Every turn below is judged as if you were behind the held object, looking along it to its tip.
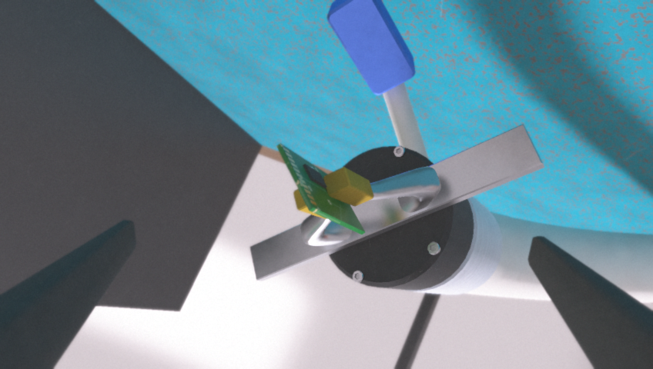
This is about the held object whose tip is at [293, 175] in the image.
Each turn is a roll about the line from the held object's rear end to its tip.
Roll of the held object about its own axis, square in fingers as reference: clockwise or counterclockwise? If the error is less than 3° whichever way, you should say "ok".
clockwise
